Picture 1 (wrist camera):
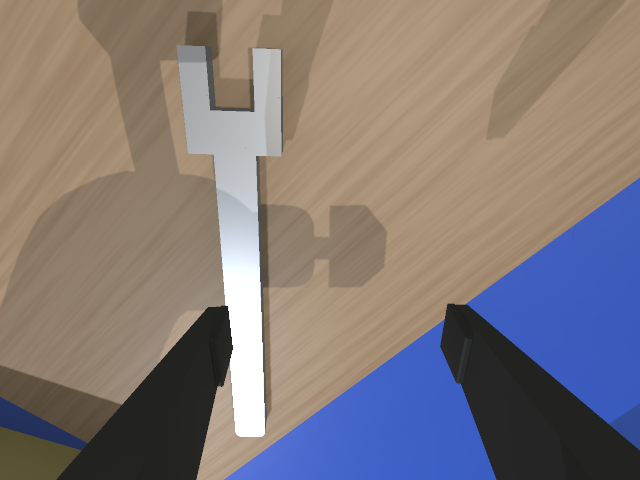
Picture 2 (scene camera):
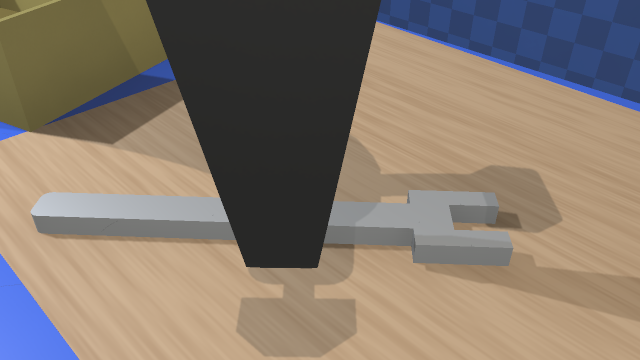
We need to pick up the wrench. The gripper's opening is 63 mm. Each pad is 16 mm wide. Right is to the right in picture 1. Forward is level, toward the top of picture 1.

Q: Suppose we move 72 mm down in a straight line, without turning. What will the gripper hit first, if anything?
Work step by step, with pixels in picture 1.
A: Path of the gripper's tip: (337, 326) to (328, 228)
Height above the table: 49 mm to -23 mm
After 42 mm, a finger hits the wrench at (247, 243).
Answer: The wrench
